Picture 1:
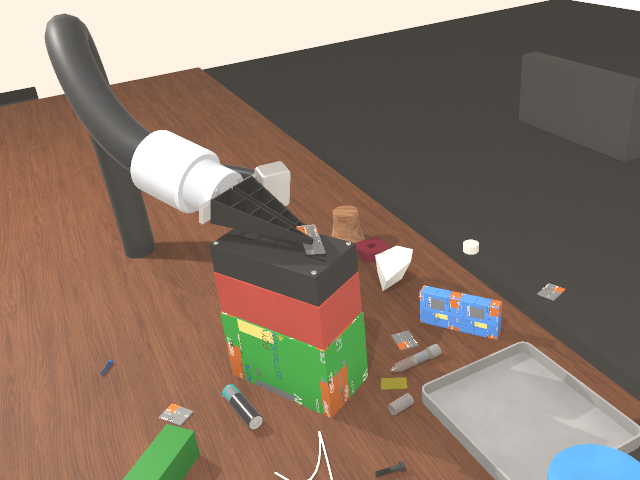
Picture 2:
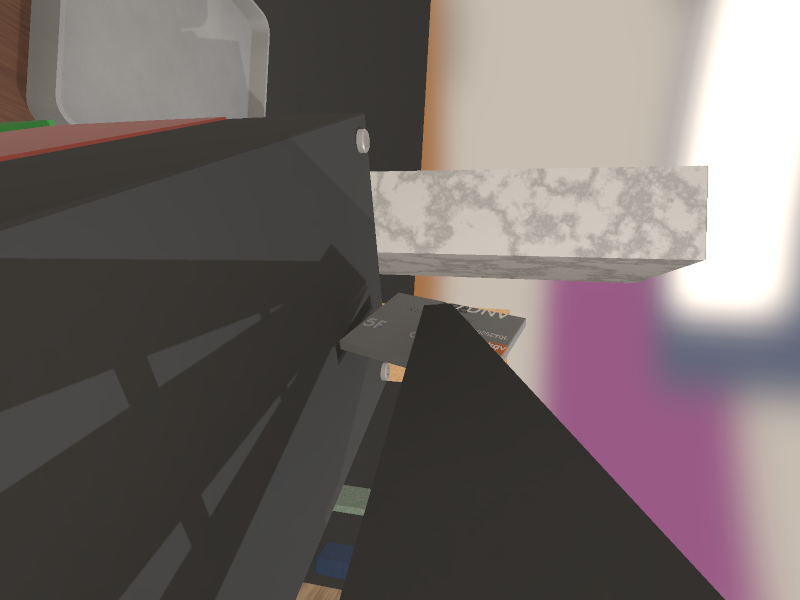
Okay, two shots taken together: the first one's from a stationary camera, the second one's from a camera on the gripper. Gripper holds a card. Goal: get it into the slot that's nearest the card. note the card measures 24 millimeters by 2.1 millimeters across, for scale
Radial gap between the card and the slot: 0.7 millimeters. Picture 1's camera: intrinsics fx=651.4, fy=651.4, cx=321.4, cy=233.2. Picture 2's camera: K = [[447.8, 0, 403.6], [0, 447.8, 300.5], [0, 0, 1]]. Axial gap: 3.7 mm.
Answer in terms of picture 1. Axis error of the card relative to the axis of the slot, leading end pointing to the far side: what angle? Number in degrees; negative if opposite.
-11.2
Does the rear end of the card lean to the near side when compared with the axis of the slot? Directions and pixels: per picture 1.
No
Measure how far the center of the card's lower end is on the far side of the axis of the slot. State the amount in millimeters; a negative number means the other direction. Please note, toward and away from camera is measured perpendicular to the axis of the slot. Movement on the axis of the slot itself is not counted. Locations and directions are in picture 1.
1.5
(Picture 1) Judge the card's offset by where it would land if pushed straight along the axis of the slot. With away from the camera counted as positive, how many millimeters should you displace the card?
-1.5 mm
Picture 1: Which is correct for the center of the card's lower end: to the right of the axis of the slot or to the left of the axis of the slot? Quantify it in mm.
Right, 1.2 mm
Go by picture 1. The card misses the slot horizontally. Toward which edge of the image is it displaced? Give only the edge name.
right
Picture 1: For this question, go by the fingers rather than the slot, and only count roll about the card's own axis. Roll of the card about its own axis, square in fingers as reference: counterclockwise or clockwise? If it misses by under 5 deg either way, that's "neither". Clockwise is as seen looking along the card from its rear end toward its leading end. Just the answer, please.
neither
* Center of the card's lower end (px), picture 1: (316, 253)
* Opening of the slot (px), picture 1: (315, 257)
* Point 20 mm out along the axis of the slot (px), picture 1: (313, 240)
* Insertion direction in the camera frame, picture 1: [0.09, 0.87, 0.48]
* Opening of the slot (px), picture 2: (356, 324)
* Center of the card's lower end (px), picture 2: (371, 318)
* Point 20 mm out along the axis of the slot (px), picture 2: (442, 330)
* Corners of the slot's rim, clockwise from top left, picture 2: (371, 293), (372, 305), (339, 362), (336, 348)
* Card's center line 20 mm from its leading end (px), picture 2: (451, 337)
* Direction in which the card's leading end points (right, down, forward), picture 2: [-0.86, -0.18, 0.47]
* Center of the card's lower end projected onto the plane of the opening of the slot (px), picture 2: (356, 317)
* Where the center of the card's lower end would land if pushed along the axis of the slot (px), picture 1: (316, 256)
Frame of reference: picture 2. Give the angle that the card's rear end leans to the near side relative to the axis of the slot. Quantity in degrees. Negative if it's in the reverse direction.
15.2
